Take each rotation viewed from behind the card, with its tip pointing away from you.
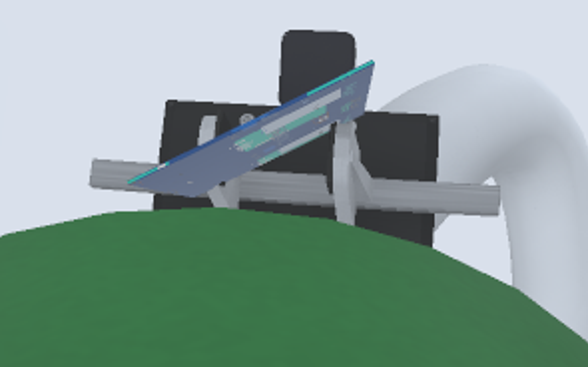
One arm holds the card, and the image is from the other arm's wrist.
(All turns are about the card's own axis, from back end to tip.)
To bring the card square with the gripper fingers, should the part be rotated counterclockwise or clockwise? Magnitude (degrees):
counterclockwise, 30°
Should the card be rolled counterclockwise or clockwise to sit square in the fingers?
counterclockwise
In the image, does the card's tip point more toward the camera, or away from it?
toward
